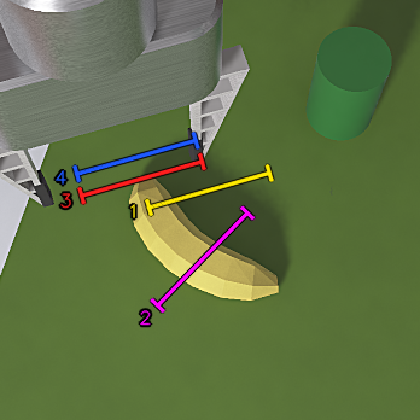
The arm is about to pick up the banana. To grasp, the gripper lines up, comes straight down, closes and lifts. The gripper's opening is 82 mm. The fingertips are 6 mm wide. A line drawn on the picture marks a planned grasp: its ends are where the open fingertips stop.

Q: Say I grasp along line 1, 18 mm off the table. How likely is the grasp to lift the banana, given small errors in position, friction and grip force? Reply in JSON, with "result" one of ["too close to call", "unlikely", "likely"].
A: {"result": "unlikely"}
